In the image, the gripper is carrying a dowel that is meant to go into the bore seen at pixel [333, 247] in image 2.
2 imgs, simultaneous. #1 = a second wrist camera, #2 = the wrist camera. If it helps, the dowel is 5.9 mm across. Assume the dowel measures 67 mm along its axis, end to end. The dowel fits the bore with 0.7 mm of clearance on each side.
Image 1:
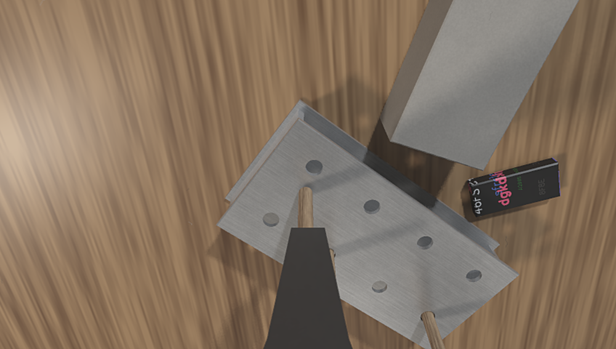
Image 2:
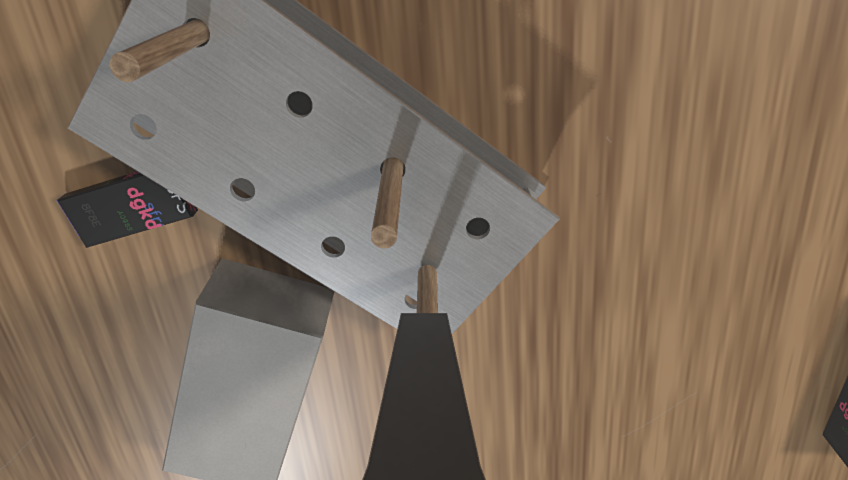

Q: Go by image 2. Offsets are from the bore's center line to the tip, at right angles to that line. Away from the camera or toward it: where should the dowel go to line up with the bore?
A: Toward it

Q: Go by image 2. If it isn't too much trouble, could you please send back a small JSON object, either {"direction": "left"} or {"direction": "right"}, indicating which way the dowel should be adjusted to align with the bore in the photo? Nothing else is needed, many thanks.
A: {"direction": "left"}

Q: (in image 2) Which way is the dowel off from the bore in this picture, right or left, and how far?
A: Right, 29.4 mm

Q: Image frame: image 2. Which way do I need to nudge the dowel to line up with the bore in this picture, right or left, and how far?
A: Left, 29.4 mm

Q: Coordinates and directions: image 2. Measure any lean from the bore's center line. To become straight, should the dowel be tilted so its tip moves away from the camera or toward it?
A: It should be tilted so its tip moves toward the camera.

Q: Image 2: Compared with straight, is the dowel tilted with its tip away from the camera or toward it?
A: It's tilted with its tip away from the camera.

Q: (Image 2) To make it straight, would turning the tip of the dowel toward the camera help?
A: Yes
